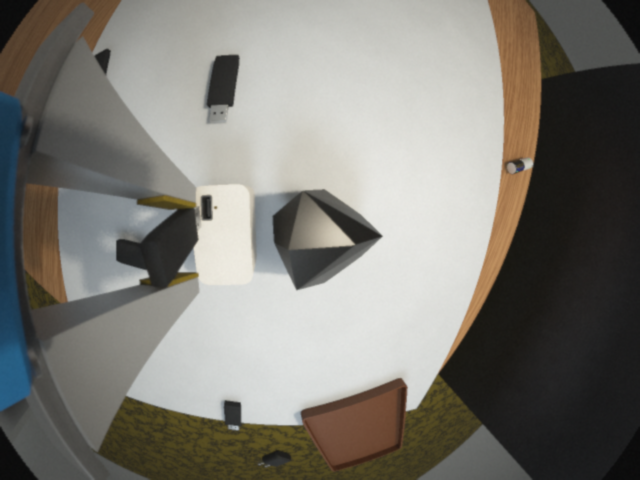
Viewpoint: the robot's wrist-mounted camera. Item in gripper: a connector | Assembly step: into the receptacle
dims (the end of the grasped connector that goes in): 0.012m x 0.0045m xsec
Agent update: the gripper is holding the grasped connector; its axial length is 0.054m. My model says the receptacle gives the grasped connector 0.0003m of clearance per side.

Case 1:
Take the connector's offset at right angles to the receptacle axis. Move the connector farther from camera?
No
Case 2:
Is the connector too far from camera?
Yes
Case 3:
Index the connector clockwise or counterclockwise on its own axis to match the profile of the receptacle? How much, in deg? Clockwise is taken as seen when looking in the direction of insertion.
0 degrees
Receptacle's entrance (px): (206, 207)
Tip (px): (196, 216)
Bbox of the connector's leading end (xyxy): [191, 205, 201, 227]
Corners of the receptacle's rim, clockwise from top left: (202, 196), (210, 196), (211, 219), (203, 219)
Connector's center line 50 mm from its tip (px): (158, 260)
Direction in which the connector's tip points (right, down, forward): [-0.20, -0.39, 0.90]
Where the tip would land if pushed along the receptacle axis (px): (198, 215)
